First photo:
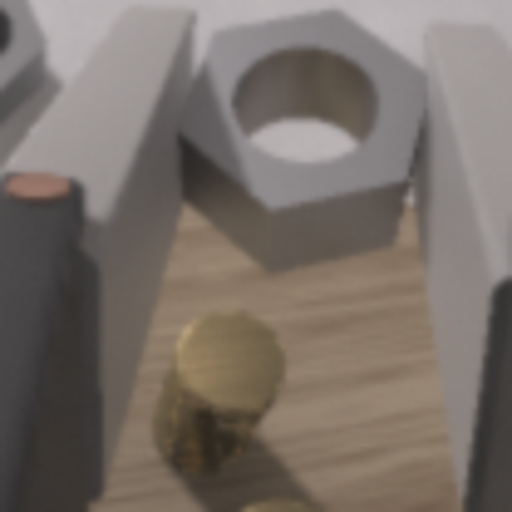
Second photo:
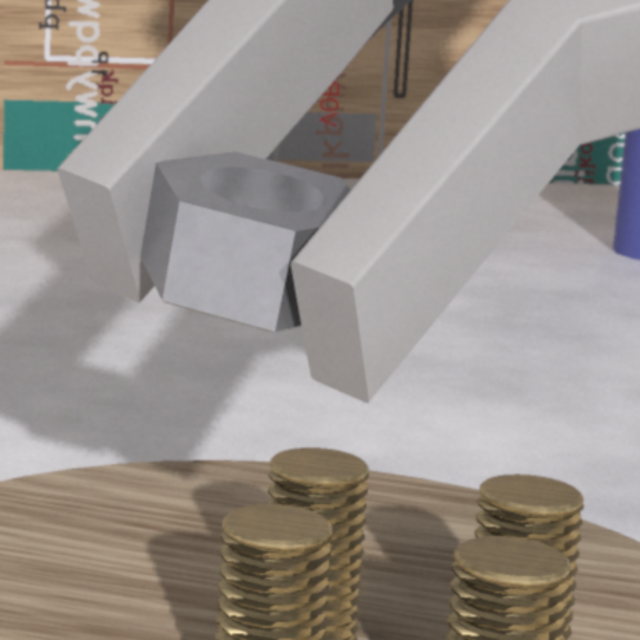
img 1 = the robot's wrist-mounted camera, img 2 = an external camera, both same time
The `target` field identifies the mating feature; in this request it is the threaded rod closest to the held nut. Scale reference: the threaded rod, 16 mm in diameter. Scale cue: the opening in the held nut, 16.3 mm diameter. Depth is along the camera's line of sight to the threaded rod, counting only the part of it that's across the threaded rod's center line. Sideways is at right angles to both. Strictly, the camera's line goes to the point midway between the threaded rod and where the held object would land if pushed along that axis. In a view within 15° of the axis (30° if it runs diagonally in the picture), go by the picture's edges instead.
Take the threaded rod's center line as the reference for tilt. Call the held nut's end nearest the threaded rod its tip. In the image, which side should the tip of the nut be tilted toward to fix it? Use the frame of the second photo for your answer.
Right
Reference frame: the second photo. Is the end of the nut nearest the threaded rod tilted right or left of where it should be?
left
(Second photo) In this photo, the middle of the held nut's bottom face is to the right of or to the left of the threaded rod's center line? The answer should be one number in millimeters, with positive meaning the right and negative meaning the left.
-6
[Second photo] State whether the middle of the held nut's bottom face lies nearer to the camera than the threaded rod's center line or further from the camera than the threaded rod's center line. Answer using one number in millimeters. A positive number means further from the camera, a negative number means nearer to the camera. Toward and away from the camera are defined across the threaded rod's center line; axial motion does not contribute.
-8
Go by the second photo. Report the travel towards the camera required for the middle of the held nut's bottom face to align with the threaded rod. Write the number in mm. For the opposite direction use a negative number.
-8
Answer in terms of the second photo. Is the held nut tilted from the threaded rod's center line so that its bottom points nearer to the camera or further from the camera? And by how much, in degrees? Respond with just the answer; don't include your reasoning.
Further, 9°
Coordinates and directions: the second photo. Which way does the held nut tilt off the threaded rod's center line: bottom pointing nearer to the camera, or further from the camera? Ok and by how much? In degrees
Further, 9°
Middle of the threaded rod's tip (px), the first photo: [232, 359]
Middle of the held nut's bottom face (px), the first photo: [302, 173]
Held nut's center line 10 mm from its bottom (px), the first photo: [305, 122]
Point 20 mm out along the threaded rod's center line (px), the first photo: [260, 298]
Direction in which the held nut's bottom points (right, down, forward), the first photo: [-0.03, 0.69, 0.72]
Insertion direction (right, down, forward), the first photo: [-0.22, 0.63, 0.75]
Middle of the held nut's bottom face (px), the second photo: [244, 286]
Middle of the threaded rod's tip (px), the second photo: [277, 521]
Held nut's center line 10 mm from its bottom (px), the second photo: [258, 215]
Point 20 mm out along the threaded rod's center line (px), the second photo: [285, 384]
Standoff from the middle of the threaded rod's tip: 35 mm
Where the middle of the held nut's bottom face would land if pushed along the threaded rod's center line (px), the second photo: [232, 538]
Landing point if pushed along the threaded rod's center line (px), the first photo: [246, 298]
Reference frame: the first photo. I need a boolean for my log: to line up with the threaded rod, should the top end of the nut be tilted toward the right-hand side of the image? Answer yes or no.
yes
